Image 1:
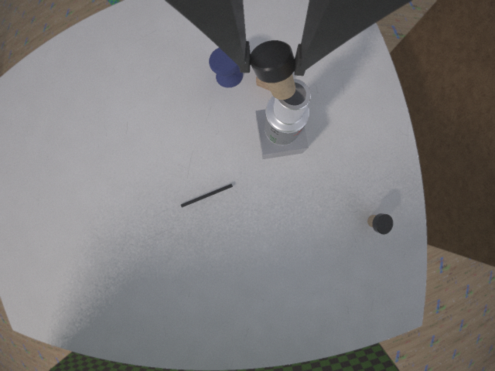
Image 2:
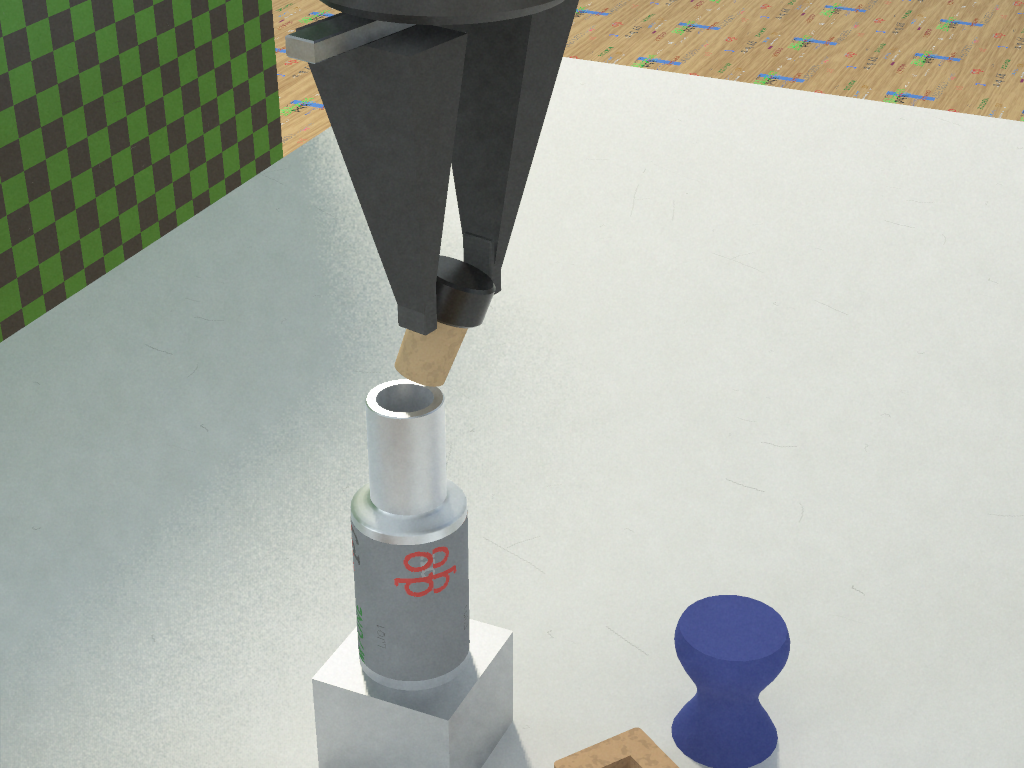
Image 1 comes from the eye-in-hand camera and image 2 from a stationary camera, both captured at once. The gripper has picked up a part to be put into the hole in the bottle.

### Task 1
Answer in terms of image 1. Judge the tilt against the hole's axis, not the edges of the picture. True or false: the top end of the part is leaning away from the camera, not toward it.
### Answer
True

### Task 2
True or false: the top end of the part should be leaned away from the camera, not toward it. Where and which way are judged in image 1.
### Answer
False

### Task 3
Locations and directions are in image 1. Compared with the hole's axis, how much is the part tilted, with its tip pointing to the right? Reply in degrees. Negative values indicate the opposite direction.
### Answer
20

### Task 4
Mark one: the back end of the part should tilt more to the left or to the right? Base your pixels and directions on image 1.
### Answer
right
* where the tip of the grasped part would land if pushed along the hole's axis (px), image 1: (282, 92)
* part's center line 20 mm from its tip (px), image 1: (276, 70)
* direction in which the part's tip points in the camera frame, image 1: [0.33, 0.25, 0.91]
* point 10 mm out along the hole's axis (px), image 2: (403, 369)
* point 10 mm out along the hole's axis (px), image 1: (295, 87)
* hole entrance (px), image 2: (404, 397)
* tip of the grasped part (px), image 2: (419, 373)
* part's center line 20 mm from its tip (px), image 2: (441, 317)
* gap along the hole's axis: 5.4 mm
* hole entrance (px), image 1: (293, 93)
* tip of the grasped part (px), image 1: (283, 89)
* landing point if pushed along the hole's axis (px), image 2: (420, 388)

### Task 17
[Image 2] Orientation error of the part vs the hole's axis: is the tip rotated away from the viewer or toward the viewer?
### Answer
toward

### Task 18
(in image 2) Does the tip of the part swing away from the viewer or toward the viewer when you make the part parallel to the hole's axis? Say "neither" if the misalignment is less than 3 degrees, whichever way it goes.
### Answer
away
